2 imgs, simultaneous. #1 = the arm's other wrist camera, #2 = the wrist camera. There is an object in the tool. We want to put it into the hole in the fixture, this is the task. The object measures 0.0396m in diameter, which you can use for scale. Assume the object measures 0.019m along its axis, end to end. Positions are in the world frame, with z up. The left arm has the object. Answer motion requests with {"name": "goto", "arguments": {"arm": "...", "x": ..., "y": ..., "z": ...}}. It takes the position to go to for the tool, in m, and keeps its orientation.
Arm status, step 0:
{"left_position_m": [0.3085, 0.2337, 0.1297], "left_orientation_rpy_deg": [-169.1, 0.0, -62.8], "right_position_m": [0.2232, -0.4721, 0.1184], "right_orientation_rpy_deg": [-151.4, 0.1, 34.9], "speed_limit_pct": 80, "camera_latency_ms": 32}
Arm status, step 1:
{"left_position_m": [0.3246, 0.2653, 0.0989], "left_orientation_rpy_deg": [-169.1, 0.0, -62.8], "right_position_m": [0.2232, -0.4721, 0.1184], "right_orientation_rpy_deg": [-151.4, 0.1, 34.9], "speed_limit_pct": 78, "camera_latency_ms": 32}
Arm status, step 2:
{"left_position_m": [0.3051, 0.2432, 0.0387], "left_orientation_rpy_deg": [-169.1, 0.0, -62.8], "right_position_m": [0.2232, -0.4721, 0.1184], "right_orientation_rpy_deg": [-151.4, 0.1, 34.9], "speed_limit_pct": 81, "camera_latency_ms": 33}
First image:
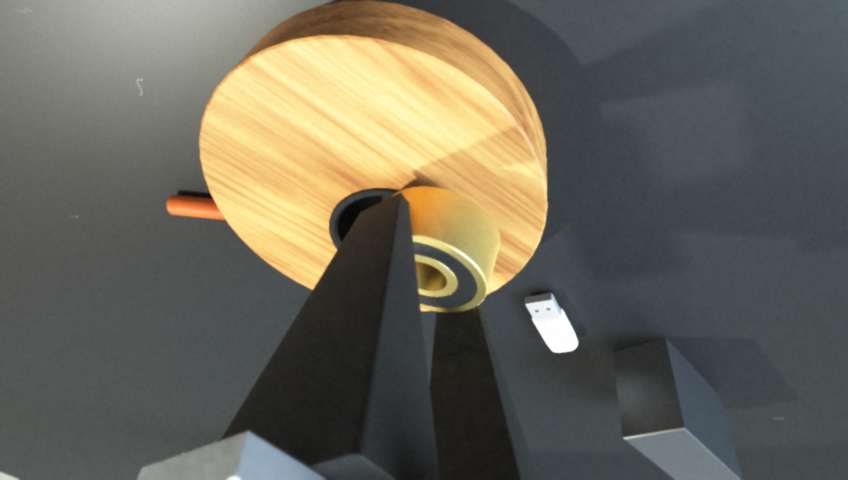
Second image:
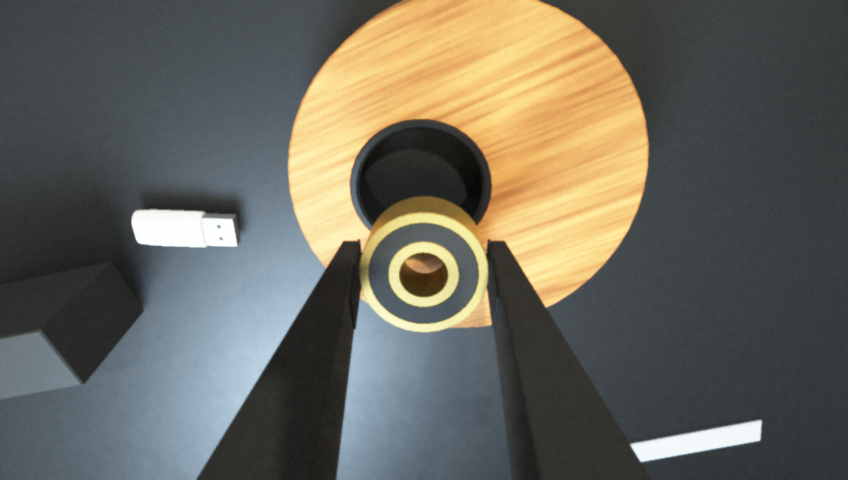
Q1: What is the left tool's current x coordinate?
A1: 0.3051

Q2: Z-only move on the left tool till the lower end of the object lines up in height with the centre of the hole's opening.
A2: {"name": "goto", "arguments": {"arm": "left", "x": 0.3051, "y": 0.2432, "z": 0.0348}}
